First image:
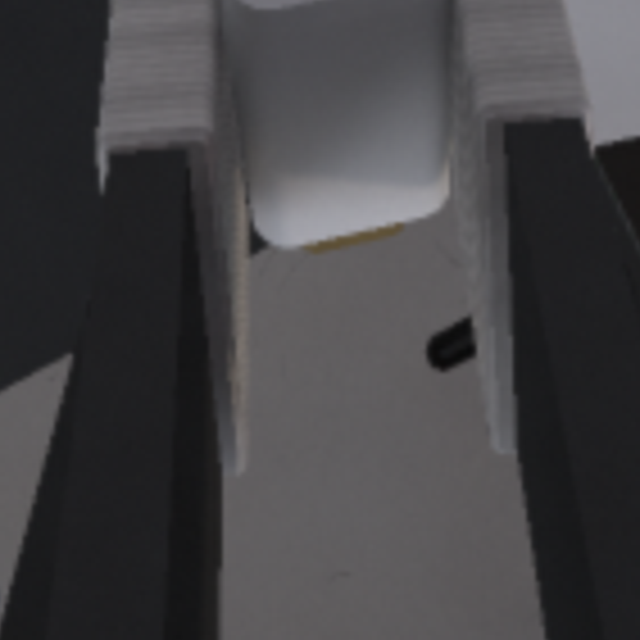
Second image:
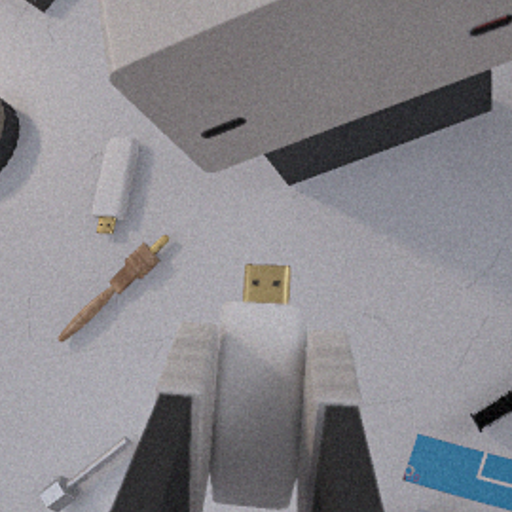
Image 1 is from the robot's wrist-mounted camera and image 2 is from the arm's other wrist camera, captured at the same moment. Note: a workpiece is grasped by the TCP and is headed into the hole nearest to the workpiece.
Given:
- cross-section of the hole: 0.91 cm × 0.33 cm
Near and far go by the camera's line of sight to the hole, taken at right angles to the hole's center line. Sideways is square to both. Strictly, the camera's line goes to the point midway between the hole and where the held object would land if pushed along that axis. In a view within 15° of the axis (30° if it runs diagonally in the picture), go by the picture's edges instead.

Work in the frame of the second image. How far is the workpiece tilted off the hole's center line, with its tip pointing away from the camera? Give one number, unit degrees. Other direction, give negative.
-10

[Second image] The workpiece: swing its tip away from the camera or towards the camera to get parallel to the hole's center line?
Away
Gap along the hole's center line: 26.7 mm
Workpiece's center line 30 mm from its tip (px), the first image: [339, 46]
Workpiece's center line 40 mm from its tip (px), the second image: [251, 491]
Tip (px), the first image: [352, 230]
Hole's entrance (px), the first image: [472, 335]
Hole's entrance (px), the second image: [223, 128]
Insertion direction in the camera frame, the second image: [-0.22, -0.88, 0.42]

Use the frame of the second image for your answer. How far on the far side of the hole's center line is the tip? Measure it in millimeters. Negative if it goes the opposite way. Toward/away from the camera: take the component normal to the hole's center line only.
4.4

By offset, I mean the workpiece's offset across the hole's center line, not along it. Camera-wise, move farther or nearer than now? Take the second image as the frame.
Nearer
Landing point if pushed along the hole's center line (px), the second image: [234, 137]

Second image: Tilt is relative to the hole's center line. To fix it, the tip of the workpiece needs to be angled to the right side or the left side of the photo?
It needs to be angled to the left side.
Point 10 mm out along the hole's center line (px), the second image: [235, 174]
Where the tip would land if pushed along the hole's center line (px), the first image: [446, 288]

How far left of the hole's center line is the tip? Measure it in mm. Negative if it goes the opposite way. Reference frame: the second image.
-1.5
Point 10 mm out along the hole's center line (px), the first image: [440, 317]
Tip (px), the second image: [268, 265]

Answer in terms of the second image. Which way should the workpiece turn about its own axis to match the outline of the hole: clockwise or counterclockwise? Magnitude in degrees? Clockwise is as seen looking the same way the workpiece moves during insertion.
Counterclockwise, 9°

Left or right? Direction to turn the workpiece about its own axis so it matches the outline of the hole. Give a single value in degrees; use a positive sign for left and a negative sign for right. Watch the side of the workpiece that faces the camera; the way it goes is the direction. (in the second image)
9

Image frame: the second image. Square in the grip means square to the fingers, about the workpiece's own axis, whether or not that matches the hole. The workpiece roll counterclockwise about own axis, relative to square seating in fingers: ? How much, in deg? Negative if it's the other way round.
9

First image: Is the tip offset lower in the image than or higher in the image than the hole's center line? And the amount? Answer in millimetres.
Higher, 2.3 mm

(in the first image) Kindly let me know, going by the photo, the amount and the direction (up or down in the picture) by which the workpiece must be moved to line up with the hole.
Down, 2.3 mm

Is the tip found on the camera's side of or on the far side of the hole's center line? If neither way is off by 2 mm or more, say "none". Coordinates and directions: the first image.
Far side

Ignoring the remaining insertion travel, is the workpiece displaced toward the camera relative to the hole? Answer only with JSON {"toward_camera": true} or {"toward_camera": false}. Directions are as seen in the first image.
{"toward_camera": false}
